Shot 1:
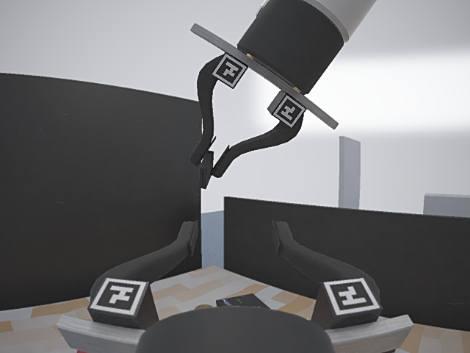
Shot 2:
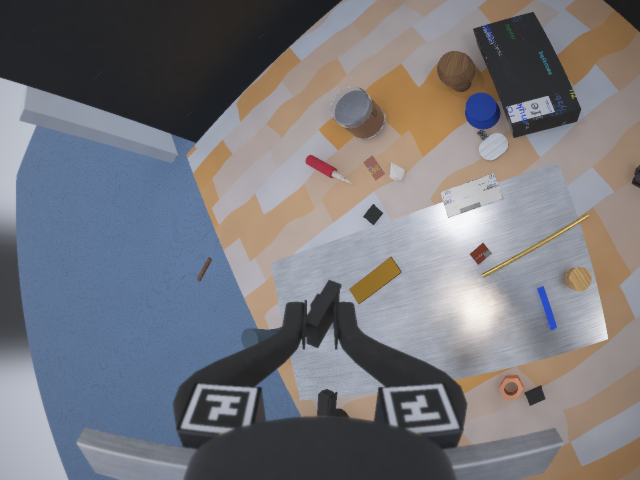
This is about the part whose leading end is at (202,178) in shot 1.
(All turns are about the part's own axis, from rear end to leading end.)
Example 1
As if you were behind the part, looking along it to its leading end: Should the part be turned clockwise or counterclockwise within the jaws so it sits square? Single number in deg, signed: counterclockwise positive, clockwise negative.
+25.6
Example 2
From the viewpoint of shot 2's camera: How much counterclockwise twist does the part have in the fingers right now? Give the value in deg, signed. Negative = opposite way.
-25.6
